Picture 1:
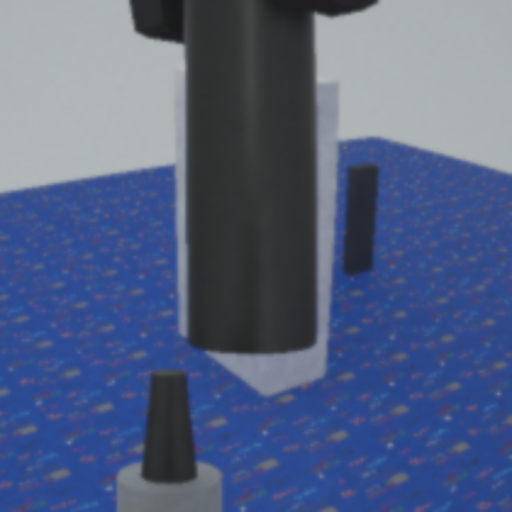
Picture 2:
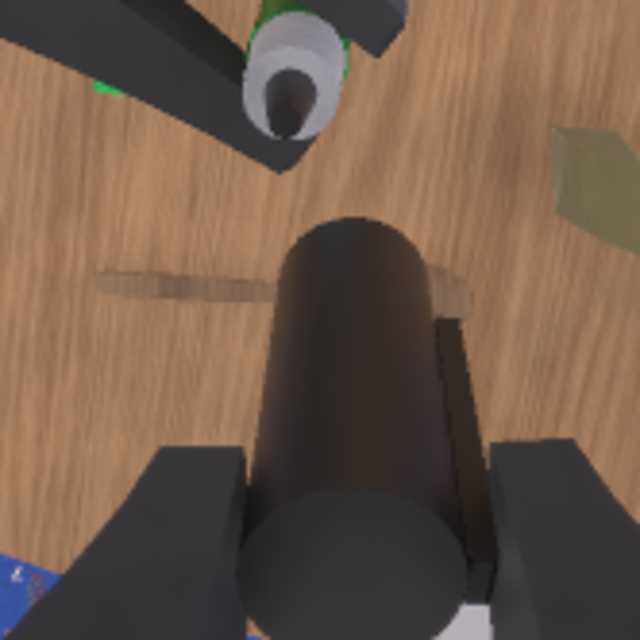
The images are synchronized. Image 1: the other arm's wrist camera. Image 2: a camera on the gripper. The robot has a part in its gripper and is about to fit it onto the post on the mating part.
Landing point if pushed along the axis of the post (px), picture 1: (251, 344)
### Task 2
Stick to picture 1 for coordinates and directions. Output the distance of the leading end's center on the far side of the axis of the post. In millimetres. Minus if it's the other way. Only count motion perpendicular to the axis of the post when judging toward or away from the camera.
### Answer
17.5
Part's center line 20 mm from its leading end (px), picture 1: (252, 182)
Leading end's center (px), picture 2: (353, 286)
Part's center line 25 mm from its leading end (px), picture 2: (353, 400)
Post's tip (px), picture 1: (168, 372)
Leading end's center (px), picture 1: (251, 343)
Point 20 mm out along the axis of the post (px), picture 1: (167, 175)
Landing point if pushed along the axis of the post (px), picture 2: (353, 285)
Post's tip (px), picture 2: (285, 122)
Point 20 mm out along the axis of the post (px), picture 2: (272, 188)
